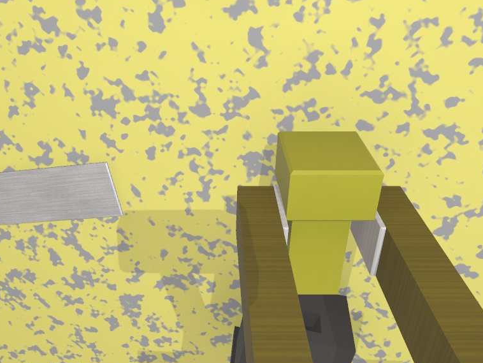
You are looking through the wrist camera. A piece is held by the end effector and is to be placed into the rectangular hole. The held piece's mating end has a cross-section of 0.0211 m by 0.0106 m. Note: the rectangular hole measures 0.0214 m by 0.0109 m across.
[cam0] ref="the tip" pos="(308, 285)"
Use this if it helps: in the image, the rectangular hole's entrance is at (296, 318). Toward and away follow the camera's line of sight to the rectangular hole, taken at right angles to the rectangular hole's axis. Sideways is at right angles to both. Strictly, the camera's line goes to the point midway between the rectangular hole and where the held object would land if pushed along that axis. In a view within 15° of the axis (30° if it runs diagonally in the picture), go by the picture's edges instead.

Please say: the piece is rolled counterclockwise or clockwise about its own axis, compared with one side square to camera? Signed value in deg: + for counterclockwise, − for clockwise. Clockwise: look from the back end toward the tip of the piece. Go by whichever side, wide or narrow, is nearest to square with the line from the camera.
+16
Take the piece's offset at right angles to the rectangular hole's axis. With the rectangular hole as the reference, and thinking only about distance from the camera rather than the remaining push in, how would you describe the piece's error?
Closer to the camera than the target
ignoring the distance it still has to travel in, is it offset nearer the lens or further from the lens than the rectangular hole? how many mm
nearer the lens, 4.2 mm
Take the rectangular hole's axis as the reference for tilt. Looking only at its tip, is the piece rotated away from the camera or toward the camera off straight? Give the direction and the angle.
Away from the camera, 3°
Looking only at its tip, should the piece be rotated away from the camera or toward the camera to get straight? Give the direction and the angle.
Toward the camera, 3°
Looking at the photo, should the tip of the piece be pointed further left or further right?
It should be pointed further left.
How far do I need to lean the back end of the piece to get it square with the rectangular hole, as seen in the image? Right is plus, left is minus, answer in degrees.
7°
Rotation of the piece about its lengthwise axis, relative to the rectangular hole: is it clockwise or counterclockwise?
Counterclockwise
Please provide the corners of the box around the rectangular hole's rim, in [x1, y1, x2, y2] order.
[272, 303, 321, 333]
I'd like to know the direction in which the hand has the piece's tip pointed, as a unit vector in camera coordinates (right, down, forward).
[0.00, 0.89, 0.46]
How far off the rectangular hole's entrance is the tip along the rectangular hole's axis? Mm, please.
23.5 mm
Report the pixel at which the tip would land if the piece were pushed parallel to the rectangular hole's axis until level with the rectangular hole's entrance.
(295, 325)
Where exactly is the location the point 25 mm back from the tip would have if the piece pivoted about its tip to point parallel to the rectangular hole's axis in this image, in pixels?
(323, 237)
